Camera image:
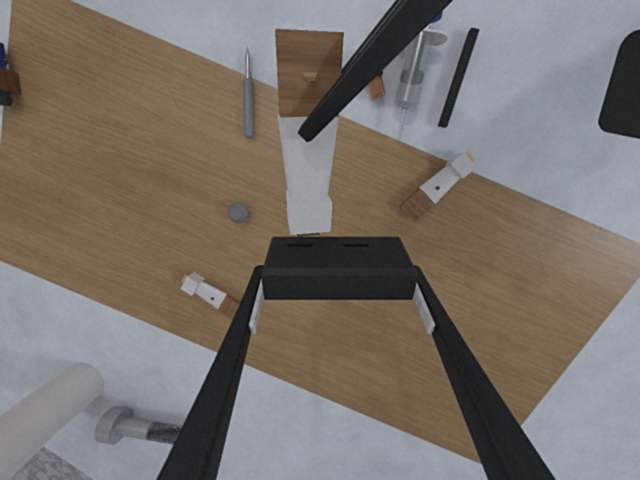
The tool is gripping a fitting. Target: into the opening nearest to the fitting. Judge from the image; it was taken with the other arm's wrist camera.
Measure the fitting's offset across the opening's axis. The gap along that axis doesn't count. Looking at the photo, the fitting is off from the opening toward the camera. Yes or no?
Yes

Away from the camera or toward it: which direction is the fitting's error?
Toward the camera.

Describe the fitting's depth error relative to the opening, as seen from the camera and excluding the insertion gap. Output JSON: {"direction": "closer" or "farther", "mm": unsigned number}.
{"direction": "closer", "mm": 3}

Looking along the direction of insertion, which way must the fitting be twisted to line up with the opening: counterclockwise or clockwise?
clockwise

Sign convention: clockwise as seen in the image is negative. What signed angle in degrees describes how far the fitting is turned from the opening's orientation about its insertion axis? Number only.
11

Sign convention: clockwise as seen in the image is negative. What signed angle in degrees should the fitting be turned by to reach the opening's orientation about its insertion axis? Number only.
-11

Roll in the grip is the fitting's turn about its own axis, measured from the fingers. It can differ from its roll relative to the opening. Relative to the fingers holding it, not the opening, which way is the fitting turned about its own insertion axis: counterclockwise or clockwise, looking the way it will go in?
Counterclockwise

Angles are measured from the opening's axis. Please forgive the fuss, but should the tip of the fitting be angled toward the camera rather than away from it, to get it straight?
Yes

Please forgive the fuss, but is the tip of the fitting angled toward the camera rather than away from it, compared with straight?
No

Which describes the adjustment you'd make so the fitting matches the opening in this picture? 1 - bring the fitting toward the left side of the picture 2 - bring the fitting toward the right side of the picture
1
